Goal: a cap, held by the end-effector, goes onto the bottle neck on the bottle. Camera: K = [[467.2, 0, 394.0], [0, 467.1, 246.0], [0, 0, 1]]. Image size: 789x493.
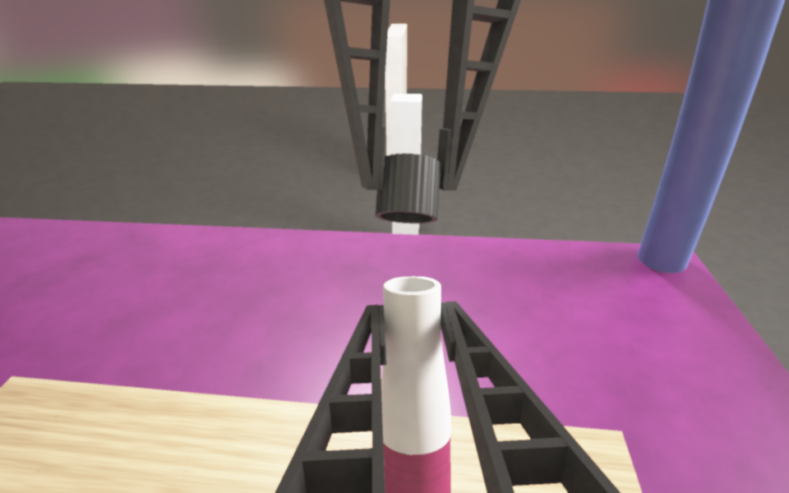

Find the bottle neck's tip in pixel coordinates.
[411, 284]
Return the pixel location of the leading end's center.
[406, 217]
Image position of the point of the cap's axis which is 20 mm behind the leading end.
[409, 164]
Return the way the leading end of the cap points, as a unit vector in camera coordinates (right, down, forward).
[-0.06, 0.99, -0.14]
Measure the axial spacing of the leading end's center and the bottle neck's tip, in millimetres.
18 mm
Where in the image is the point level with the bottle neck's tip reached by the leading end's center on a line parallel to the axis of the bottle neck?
[407, 265]
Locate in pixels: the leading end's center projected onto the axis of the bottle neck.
[410, 230]
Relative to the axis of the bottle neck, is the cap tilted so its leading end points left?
yes
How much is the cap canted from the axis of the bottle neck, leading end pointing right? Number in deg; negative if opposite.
-5
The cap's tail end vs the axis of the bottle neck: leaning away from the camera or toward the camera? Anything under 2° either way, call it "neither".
away
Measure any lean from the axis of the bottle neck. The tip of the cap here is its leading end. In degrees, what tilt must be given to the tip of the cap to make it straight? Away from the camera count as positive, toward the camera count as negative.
+21°
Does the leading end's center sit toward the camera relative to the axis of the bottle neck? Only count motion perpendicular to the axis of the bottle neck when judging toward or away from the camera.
no
